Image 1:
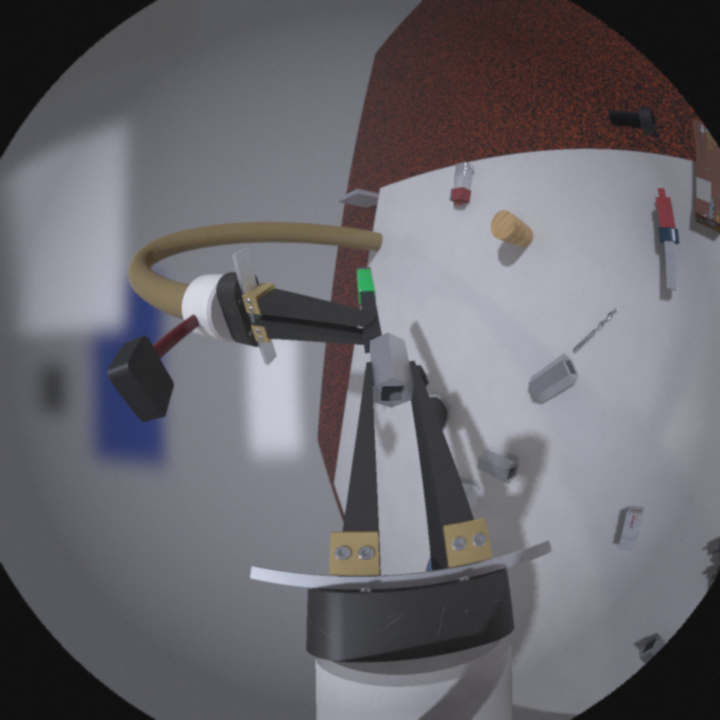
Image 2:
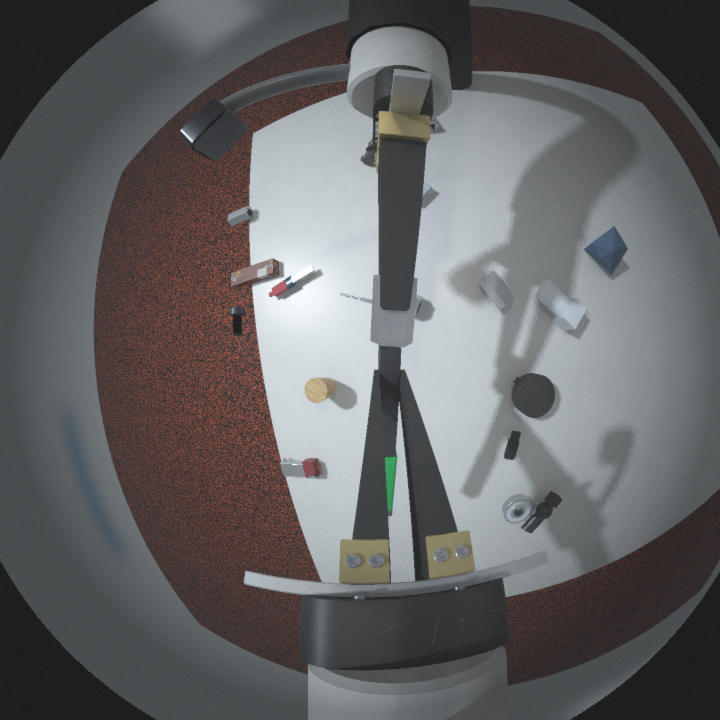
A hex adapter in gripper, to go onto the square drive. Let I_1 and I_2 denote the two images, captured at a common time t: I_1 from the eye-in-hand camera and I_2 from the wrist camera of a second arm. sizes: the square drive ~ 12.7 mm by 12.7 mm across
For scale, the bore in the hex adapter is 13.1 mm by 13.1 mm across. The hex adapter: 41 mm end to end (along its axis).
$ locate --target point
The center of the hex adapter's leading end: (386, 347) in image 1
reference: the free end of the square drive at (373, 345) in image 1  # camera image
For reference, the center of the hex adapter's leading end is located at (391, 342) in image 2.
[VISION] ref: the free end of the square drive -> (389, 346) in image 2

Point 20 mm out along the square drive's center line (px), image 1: (375, 364)
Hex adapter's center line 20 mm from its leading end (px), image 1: (389, 368)
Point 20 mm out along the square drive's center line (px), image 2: (390, 313)
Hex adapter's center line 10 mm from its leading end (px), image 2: (392, 326)
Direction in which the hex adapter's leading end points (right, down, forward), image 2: [-0.04, 0.95, 0.32]
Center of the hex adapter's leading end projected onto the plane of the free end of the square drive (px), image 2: (391, 343)
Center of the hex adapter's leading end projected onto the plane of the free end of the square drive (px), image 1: (386, 347)

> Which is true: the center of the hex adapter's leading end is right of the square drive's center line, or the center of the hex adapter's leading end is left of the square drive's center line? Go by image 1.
Right

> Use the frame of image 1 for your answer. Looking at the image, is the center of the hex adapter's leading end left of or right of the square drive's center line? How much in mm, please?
9 mm right

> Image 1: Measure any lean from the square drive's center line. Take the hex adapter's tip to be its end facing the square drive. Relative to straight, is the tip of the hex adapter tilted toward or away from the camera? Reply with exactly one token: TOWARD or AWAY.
TOWARD

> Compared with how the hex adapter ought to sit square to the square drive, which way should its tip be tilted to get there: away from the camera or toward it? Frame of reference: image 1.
Away from the camera

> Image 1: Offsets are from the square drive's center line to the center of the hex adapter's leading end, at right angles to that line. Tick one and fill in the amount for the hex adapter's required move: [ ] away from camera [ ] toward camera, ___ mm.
Toward camera, 3 mm

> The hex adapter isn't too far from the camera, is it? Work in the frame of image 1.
Yes, it is.
